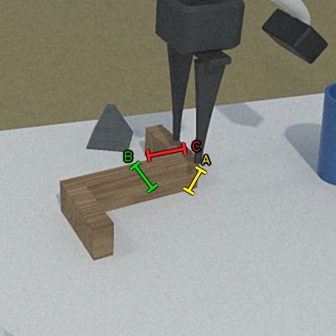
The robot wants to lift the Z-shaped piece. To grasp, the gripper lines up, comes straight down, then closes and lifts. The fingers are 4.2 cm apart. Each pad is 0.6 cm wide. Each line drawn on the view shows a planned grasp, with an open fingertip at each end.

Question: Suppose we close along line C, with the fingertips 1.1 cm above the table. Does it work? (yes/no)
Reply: yes
